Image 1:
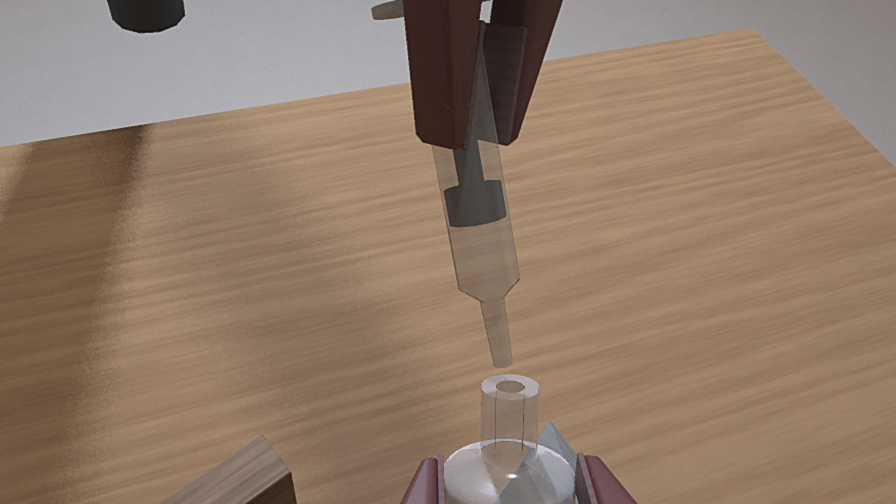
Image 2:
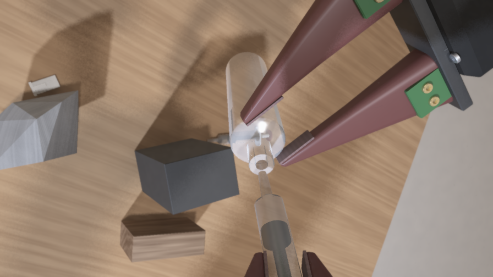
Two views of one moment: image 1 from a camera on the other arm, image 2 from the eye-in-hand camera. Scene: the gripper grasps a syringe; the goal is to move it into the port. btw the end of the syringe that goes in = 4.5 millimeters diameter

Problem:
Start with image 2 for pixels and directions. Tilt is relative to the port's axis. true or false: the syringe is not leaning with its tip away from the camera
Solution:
true
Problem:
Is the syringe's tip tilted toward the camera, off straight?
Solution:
Yes.
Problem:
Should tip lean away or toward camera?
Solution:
away
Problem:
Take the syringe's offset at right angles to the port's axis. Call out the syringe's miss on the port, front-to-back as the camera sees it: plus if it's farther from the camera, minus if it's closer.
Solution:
+1.6 mm
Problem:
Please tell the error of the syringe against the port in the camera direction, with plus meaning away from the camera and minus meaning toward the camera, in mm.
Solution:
+1.6 mm
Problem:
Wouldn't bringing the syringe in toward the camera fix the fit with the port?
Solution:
Yes
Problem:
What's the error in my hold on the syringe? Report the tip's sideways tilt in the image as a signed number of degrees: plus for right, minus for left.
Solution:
-2.2°
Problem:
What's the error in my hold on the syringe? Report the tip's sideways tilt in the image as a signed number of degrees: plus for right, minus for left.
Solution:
-2.2°
